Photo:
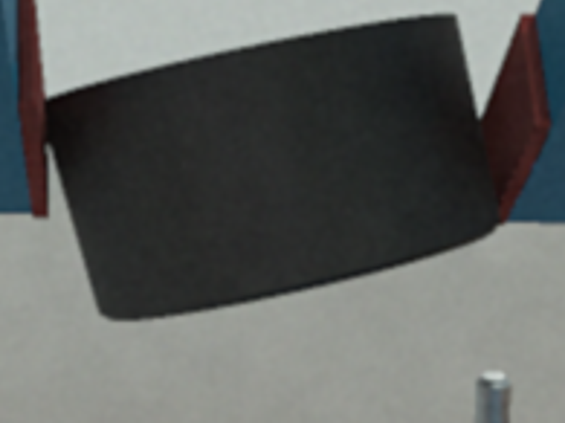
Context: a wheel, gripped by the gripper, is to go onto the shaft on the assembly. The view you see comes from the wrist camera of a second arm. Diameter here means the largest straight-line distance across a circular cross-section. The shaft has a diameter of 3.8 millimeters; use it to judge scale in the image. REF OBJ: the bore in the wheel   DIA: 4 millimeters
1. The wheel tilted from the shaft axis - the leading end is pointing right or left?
right
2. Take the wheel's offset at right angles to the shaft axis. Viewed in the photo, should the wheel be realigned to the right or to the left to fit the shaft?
Right
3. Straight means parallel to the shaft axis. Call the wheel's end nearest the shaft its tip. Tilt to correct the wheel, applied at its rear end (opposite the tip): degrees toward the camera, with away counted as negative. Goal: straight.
11°
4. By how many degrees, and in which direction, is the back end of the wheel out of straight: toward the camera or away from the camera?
11°, away from the camera
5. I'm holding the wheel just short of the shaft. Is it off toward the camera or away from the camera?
It's off away from the camera.
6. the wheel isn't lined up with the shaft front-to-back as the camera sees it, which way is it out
back, away from the camera
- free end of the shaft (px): (493, 375)
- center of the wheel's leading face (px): (304, 271)
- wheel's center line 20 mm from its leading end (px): (256, 80)
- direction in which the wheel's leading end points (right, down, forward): [0.21, 0.94, 0.26]
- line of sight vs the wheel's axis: 85°
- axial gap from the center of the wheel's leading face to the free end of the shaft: 0.0079 m
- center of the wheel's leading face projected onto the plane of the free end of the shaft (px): (306, 342)
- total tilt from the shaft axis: 17°
